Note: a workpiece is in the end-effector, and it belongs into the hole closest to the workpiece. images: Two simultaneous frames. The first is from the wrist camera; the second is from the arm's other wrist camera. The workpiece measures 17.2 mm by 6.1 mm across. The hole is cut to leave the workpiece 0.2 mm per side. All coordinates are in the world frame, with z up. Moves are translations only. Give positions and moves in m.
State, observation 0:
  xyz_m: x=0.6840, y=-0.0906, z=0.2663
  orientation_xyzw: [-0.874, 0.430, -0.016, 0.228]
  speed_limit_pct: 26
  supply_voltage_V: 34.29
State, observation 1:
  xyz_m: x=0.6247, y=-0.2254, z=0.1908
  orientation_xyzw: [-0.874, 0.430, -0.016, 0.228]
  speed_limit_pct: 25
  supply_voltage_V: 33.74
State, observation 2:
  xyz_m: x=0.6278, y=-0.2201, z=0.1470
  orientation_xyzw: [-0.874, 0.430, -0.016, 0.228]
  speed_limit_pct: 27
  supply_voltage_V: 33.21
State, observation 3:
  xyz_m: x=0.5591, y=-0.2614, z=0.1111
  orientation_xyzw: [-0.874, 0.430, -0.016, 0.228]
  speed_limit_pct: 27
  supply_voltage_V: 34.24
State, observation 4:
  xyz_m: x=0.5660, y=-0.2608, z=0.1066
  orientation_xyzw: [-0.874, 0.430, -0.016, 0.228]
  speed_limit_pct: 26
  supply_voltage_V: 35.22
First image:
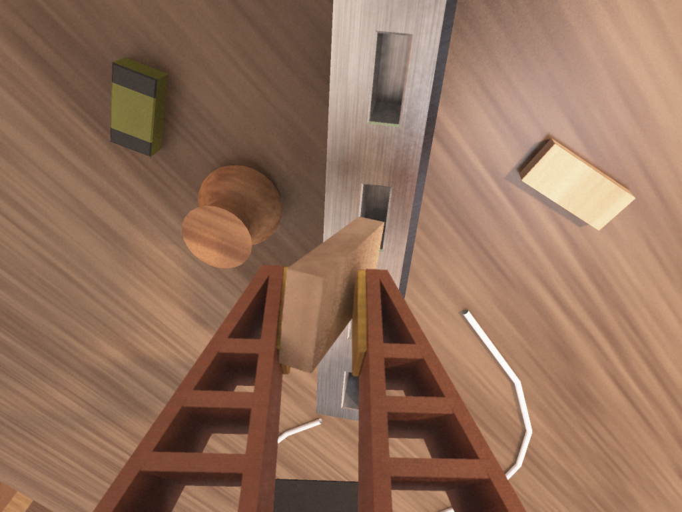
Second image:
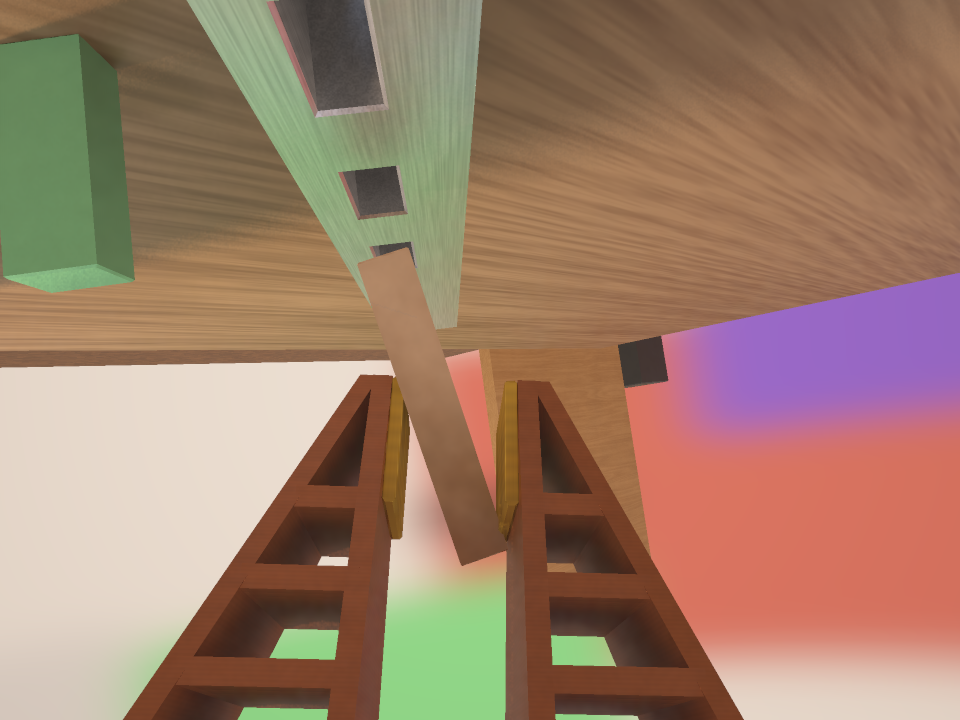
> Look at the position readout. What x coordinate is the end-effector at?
0.5660
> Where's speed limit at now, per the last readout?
26%
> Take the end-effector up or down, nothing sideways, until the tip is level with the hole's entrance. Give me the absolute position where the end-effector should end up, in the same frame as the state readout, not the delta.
x=0.5660, y=-0.2608, z=0.0972
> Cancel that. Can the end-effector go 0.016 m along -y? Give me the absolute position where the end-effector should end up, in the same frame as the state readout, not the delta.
x=0.5660, y=-0.2768, z=0.1066
